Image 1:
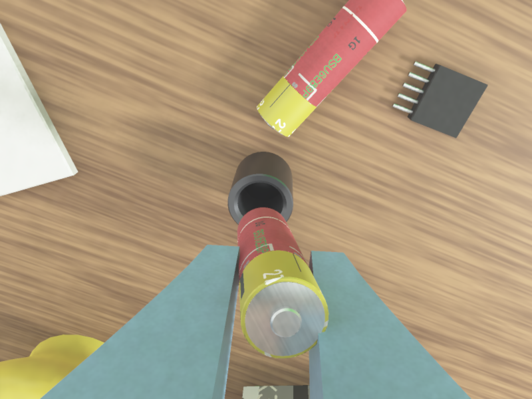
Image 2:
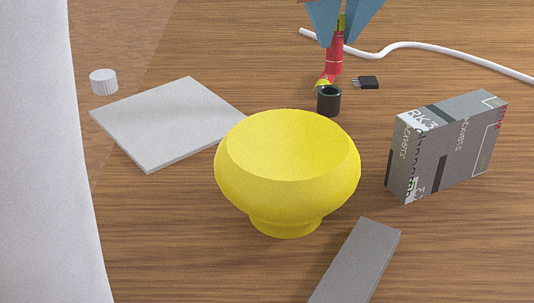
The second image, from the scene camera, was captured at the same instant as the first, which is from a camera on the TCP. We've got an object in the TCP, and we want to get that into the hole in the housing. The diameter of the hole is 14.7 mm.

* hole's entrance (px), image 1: (260, 205)
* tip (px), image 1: (262, 231)
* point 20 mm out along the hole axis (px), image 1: (255, 237)
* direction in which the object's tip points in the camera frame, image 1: [-0.08, -0.20, 0.98]
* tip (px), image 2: (332, 73)
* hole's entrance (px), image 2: (329, 90)
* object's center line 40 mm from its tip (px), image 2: (336, 25)
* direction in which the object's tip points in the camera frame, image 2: [-0.02, 0.93, 0.37]
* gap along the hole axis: 16.5 mm
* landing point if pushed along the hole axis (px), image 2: (331, 89)
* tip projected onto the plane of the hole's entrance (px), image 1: (265, 206)
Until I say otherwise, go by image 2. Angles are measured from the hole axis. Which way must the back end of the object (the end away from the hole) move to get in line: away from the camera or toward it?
Toward it
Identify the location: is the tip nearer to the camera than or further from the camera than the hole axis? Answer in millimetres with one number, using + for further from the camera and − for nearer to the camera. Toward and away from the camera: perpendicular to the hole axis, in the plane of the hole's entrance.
0.5
